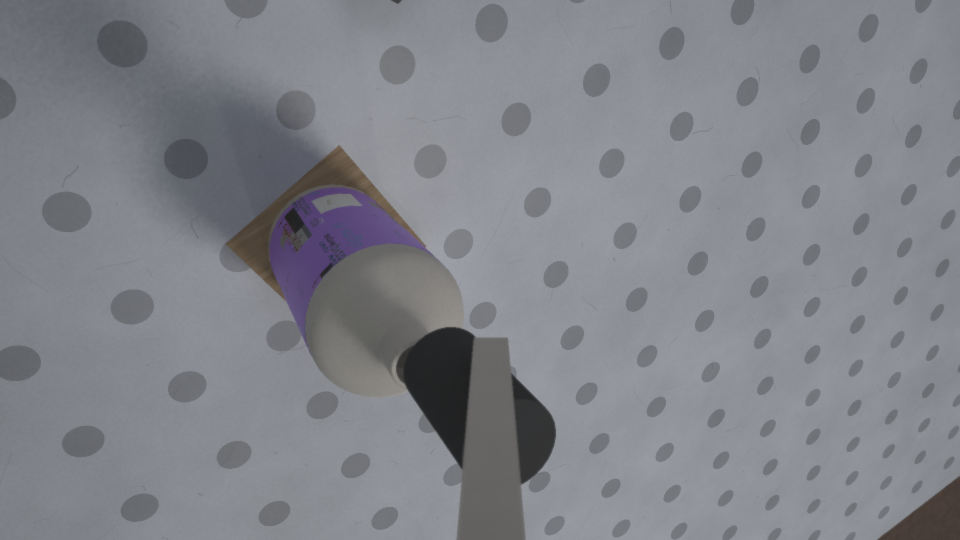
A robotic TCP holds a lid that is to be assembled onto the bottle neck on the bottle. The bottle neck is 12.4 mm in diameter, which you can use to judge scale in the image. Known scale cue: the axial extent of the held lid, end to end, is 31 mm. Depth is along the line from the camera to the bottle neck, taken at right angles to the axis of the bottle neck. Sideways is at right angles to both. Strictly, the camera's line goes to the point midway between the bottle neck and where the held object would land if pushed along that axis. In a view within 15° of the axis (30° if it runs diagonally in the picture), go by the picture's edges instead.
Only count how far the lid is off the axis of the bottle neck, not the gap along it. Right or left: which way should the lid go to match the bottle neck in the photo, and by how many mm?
Left, 4.1 mm
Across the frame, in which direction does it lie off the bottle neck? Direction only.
right
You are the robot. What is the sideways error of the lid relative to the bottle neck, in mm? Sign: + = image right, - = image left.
+4.1 mm
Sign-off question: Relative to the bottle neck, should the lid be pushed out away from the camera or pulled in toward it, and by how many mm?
Out away from the camera, 3.4 mm
